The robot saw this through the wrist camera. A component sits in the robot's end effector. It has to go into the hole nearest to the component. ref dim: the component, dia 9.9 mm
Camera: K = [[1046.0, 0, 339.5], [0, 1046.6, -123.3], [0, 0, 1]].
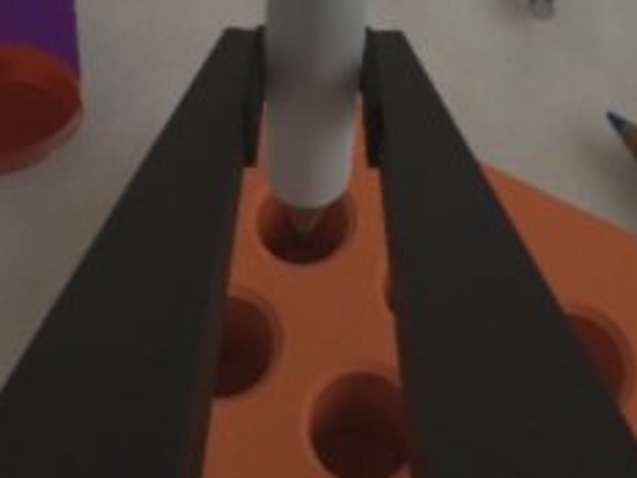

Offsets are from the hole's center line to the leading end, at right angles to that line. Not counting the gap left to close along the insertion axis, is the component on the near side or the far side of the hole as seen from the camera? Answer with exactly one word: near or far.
near
